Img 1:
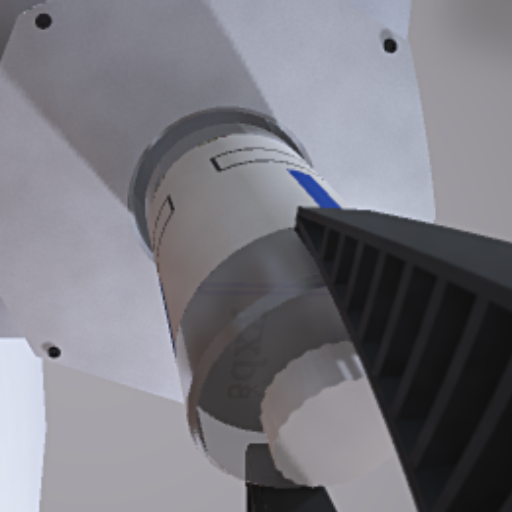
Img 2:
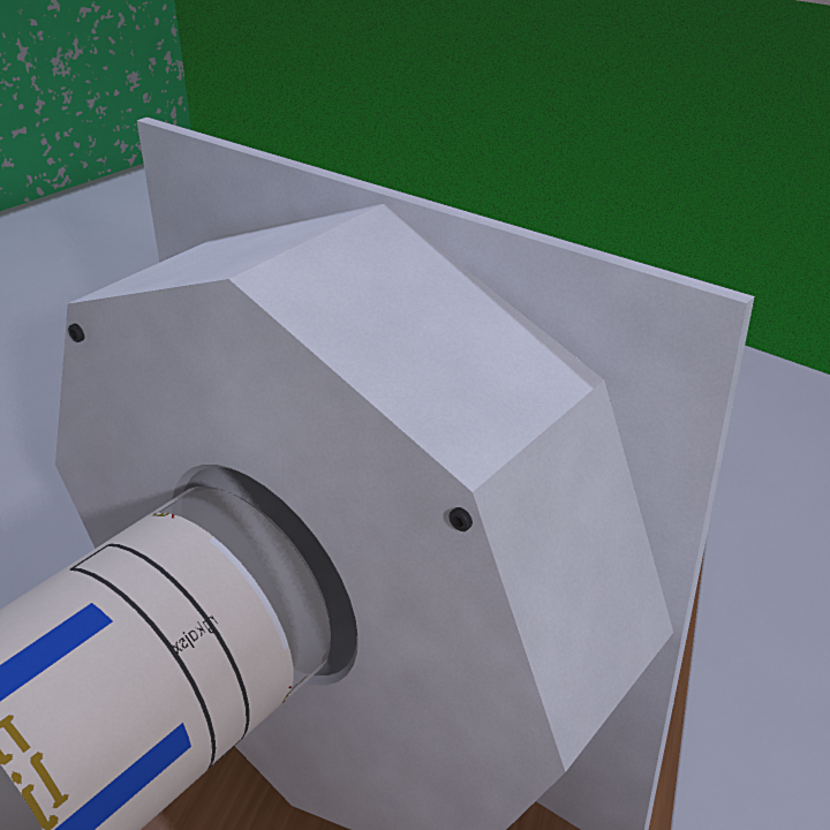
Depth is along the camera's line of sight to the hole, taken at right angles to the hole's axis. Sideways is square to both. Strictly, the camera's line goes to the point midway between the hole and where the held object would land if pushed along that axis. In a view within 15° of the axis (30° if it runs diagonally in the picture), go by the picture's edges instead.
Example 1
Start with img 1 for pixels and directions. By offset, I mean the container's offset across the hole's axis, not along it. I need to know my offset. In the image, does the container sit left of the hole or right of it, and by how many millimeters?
Right of it, 0.9 mm

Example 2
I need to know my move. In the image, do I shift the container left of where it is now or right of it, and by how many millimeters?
Left of it, 0.9 mm

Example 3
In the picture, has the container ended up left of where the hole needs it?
No
